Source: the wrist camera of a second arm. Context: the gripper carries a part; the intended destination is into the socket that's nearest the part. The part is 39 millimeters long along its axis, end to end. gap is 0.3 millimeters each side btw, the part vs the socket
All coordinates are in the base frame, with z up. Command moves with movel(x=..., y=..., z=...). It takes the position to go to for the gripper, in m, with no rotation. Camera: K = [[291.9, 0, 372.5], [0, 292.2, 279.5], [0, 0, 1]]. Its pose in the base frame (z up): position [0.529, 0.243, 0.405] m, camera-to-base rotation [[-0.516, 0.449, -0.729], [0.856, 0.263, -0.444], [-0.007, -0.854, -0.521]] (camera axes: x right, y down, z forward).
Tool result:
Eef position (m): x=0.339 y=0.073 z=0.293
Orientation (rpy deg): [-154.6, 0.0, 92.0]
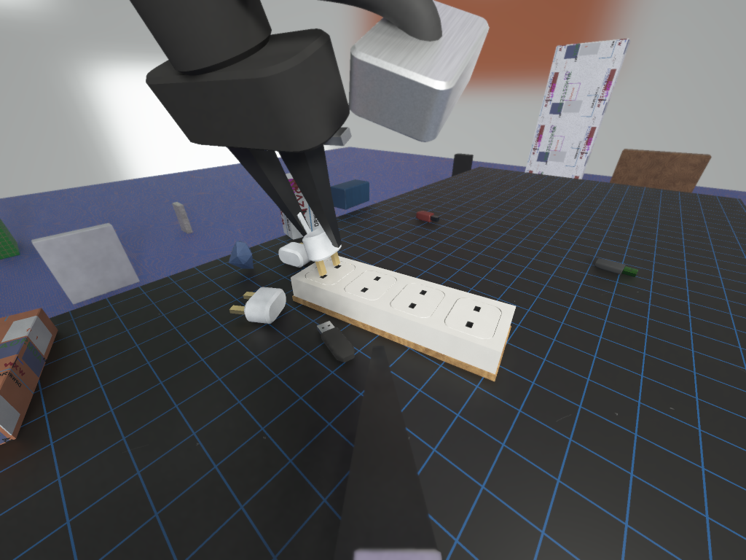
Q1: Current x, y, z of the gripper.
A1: x=0.339 y=0.073 z=0.293
